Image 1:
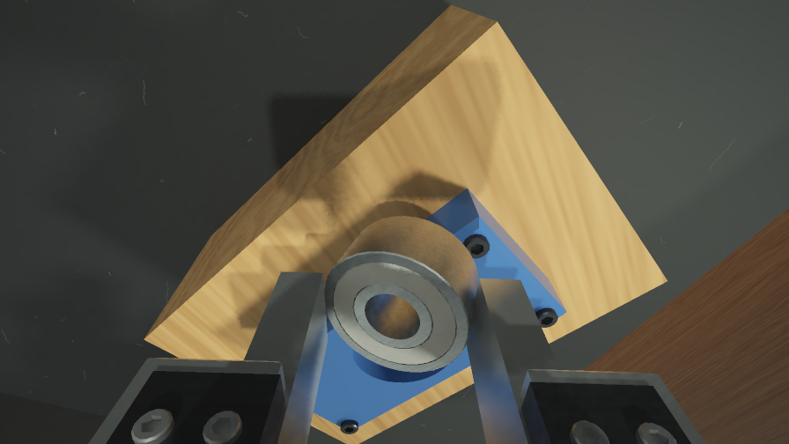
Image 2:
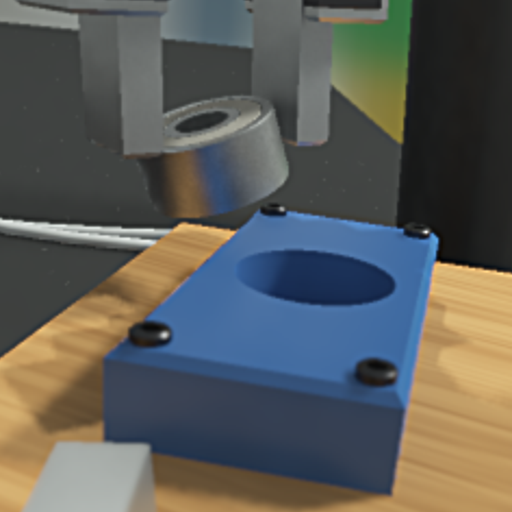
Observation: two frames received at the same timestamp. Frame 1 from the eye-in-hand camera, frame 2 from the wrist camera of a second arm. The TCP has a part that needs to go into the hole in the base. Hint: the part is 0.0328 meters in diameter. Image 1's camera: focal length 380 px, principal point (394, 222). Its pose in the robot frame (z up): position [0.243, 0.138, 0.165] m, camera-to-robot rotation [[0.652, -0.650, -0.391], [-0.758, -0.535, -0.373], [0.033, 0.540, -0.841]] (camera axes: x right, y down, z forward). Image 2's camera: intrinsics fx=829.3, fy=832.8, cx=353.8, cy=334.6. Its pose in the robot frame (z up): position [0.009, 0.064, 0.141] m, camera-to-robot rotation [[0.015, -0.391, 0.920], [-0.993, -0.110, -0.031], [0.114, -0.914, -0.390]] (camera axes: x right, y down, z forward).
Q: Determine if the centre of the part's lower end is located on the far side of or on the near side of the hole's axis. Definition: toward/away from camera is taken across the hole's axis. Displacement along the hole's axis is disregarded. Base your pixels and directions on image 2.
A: far side

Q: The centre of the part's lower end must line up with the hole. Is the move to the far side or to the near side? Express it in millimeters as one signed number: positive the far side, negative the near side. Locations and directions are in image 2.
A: -32.7

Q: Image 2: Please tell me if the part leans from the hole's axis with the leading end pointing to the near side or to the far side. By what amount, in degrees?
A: far side, 9°

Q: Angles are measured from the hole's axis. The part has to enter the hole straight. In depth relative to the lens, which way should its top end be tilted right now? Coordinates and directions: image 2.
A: Away from the lens

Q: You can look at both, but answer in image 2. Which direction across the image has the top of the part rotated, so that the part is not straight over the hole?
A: Left
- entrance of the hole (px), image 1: (403, 350)
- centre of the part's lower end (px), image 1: (411, 275)
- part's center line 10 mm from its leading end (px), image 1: (399, 300)
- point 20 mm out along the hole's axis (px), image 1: (407, 410)
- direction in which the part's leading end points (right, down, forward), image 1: [0.31, -0.46, 0.83]
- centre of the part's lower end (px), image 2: (220, 185)
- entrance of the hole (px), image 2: (315, 275)
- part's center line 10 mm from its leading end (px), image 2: (208, 145)
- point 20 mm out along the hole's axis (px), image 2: (325, 179)
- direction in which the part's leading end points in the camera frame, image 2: [0.19, 0.82, 0.54]
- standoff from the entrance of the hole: 8.8 mm
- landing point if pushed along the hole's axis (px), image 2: (218, 222)
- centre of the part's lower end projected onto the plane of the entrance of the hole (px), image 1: (409, 253)

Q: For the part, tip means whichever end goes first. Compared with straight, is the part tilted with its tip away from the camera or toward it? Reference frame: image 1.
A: It's tilted with its tip away from the camera.

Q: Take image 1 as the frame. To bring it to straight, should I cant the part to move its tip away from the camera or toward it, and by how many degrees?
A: Tip toward the camera, 5°
